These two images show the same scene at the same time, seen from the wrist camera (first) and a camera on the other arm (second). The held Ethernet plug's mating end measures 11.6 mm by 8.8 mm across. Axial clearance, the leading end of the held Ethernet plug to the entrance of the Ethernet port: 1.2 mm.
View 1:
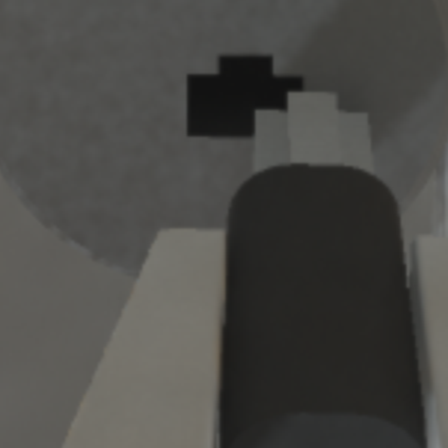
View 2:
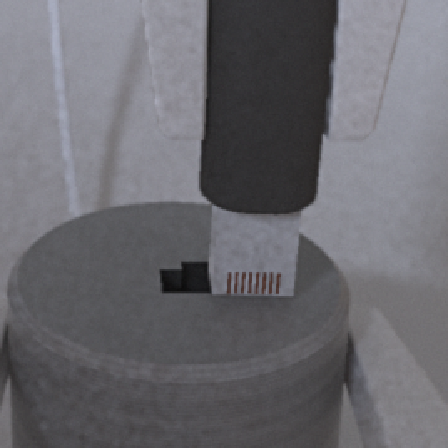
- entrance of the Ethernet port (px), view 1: [245, 106]
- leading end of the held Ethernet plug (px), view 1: [310, 138]
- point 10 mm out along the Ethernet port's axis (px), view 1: [242, 151]
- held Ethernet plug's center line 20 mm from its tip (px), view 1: [314, 250]
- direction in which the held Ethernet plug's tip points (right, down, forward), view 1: [0.00, -0.32, 0.95]
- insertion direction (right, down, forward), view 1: [0.02, -0.26, 0.97]
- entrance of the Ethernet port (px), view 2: [201, 280]
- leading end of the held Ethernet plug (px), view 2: [249, 283]
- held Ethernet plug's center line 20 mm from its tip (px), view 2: [259, 160]
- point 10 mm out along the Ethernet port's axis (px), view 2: [203, 219]
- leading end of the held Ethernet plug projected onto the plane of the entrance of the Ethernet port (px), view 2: [249, 290]
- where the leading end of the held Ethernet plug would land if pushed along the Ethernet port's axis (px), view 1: [310, 132]

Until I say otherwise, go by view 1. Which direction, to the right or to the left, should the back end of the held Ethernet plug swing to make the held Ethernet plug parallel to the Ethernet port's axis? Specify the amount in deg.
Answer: 1° left

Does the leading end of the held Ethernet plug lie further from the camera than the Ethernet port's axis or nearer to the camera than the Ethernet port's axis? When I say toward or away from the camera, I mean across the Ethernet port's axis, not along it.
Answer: further

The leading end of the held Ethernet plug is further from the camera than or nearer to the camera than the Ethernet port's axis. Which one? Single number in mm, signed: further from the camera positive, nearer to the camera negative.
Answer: 2.8

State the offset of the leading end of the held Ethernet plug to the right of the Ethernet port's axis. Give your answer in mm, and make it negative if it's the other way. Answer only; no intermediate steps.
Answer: 6.8

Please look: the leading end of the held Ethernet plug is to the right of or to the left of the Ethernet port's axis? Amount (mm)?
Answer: 6.8 mm right

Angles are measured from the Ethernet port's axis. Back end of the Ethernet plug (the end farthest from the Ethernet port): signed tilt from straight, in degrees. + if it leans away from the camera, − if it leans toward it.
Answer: 4°

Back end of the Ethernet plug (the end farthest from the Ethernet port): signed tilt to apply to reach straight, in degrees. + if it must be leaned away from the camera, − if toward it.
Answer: -4°

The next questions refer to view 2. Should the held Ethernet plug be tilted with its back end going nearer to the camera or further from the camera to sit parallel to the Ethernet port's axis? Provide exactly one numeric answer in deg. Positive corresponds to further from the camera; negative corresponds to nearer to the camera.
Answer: 4

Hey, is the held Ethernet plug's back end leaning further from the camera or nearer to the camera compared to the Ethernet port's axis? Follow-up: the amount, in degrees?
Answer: 4° nearer
